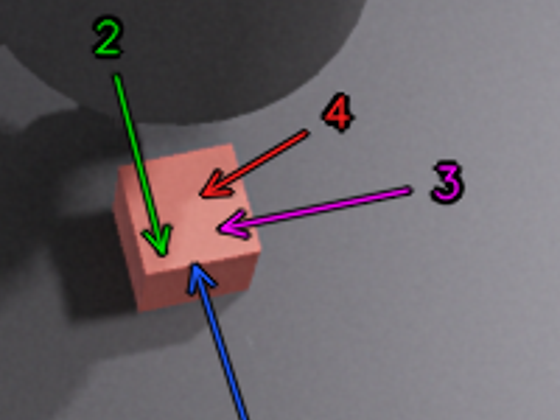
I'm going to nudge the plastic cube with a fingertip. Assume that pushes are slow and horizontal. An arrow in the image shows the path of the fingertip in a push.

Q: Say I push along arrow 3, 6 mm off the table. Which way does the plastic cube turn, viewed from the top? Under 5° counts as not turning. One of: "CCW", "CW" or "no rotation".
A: no rotation
